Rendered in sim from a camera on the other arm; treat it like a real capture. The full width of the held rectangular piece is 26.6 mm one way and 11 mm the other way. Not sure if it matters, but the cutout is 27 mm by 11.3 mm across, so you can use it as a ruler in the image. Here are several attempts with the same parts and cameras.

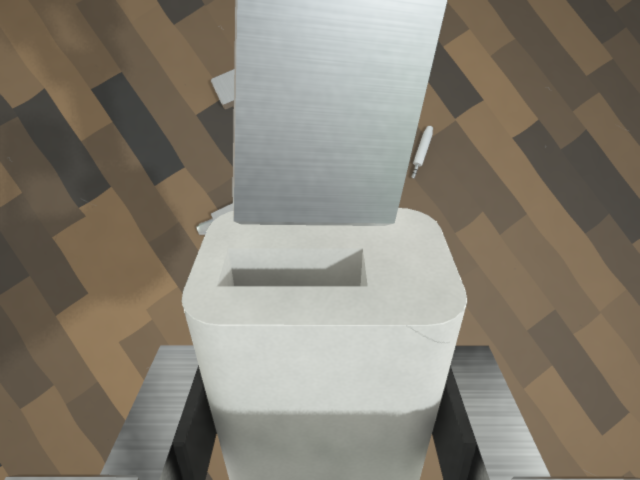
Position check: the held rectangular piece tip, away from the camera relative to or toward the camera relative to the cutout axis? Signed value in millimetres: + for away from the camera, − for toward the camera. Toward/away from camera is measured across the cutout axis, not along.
+0.2
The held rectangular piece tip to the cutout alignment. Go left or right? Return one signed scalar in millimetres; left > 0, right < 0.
+3.5
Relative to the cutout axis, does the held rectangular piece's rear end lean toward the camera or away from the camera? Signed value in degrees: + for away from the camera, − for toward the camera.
+5
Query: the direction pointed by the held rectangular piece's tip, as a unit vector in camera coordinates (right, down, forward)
[-0.12, 0.85, 0.51]

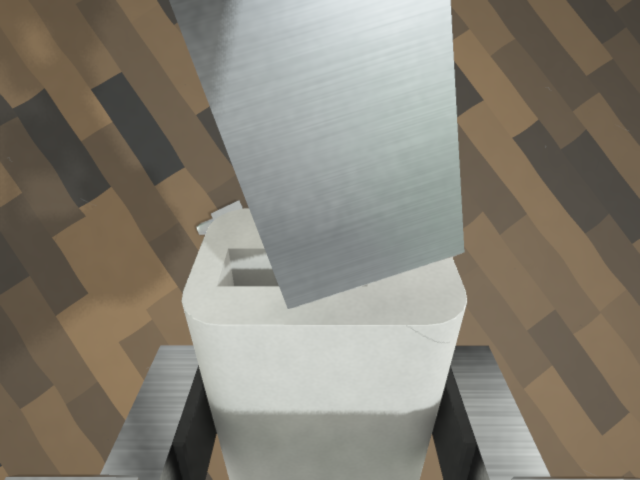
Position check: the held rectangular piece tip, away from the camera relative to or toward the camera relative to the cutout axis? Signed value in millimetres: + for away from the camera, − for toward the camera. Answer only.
-11.0
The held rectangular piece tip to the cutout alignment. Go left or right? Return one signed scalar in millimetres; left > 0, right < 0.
+12.5
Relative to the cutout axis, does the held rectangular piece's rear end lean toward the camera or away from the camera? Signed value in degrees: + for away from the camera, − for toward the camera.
+1
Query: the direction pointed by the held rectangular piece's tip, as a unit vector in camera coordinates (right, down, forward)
[0.23, 0.80, 0.56]

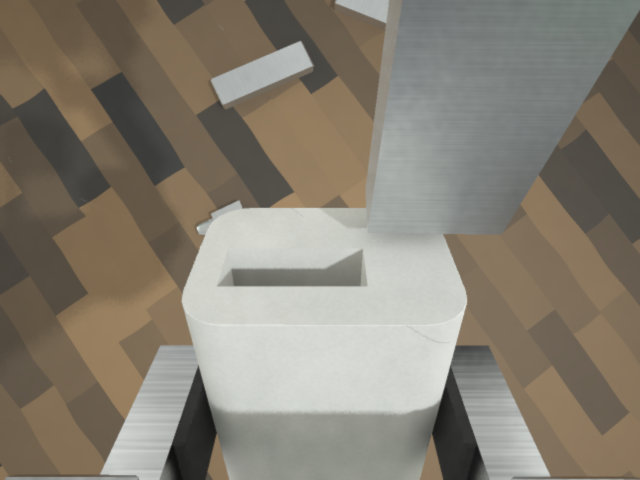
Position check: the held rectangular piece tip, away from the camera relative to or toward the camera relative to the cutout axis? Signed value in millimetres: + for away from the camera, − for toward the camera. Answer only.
+16.1
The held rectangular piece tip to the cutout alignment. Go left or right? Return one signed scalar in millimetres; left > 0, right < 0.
+26.1
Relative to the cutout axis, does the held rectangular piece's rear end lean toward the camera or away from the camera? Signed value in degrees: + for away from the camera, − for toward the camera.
-20
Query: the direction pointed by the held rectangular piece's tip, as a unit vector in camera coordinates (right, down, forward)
[0.01, 0.55, 0.83]

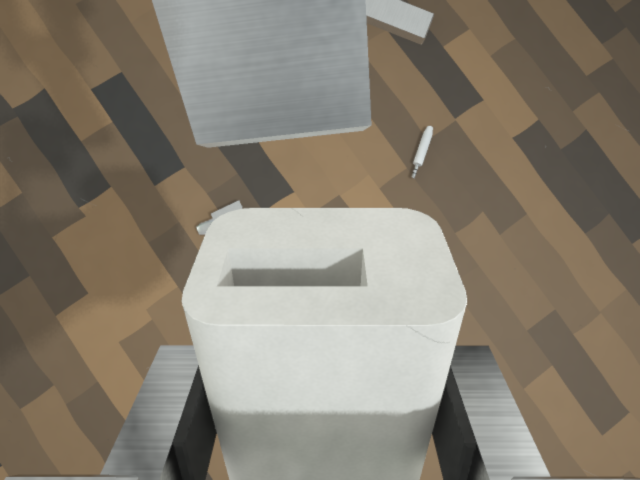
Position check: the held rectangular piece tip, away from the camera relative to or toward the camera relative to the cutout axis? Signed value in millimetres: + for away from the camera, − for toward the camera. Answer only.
+4.2
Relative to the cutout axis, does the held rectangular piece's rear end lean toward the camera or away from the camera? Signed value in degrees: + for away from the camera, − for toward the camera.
0
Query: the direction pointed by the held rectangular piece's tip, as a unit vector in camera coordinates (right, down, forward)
[0.12, 0.80, 0.59]

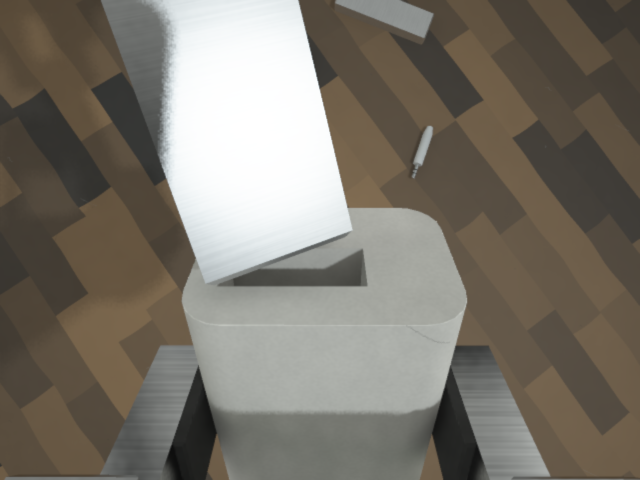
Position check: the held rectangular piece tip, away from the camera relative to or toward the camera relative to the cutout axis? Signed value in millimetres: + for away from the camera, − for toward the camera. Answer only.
-0.9
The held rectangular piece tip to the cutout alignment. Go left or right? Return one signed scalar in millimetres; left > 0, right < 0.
-3.1
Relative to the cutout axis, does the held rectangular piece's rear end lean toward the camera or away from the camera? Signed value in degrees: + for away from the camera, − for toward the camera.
+18
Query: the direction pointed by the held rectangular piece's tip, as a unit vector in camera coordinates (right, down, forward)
[0.24, 0.92, 0.31]
